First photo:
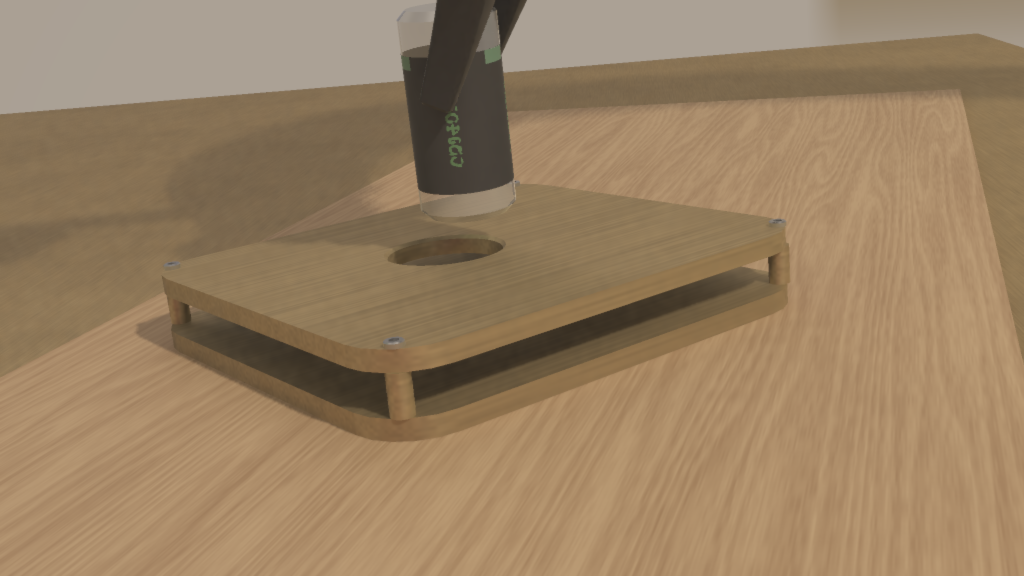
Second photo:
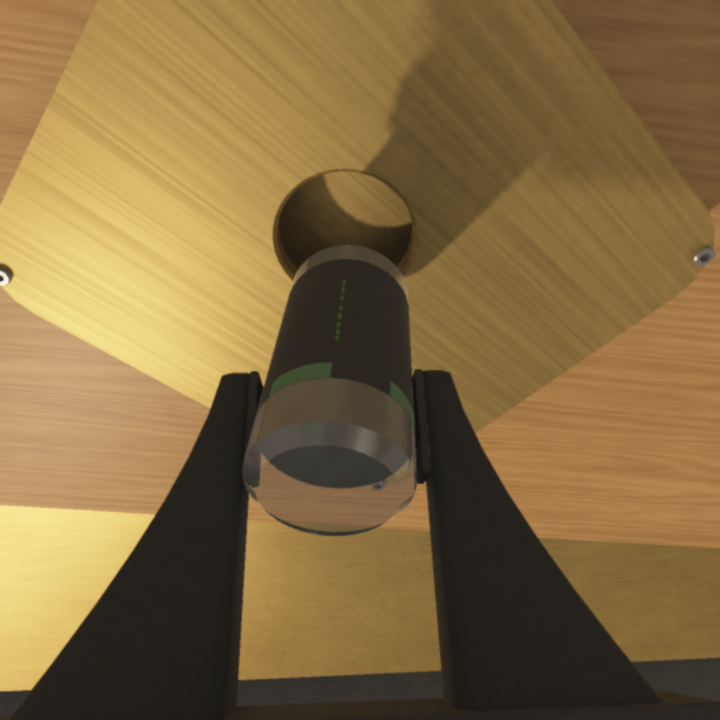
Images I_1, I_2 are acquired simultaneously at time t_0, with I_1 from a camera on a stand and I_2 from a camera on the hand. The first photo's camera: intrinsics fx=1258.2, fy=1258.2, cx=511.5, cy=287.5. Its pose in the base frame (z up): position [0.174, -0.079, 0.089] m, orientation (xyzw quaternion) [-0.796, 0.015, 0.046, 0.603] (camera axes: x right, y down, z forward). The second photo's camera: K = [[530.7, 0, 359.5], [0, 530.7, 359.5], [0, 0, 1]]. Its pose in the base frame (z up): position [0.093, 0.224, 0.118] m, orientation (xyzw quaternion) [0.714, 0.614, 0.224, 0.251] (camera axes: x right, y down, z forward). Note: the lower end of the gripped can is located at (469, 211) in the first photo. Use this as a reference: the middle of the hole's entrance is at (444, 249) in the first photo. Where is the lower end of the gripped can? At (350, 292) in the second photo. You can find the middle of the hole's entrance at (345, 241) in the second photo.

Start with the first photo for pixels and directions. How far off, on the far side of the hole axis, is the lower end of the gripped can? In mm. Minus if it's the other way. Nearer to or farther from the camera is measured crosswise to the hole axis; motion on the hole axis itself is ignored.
-0.7
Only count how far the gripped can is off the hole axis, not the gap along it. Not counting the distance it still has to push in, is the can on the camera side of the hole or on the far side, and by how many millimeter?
On the camera side, 0.7 mm.
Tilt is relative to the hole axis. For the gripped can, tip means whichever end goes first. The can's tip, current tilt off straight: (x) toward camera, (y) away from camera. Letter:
y
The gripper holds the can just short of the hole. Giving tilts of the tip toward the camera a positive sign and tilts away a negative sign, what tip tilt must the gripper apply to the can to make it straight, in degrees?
+3°
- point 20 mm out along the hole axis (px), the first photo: (436, 167)
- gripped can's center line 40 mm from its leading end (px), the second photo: (333, 444)
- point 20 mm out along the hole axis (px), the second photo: (344, 293)
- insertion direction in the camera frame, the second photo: [-0.01, -0.63, 0.77]
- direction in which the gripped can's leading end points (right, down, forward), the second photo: [0.04, -0.63, 0.77]
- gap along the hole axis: 8.9 mm
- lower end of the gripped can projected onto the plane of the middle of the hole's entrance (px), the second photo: (350, 270)
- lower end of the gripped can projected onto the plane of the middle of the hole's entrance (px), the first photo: (473, 247)
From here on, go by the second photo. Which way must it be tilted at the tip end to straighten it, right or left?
left
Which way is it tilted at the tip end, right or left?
right
